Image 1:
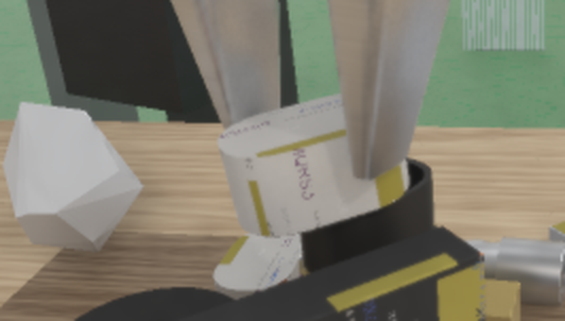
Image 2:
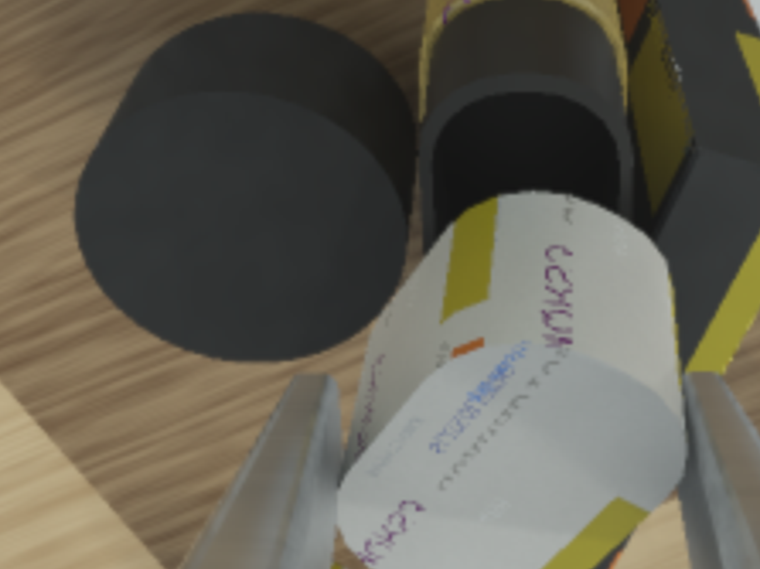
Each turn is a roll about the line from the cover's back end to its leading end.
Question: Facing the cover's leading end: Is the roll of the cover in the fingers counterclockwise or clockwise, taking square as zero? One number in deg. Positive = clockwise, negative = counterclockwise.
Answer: -31
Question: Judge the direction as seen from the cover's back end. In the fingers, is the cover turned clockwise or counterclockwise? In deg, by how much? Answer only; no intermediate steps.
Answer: 31 degrees clockwise
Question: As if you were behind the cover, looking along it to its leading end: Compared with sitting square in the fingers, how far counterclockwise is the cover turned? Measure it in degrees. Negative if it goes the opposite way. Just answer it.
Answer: -31
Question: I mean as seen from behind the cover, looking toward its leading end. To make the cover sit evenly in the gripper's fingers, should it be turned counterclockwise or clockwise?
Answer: counterclockwise
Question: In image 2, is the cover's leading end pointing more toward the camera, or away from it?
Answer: away
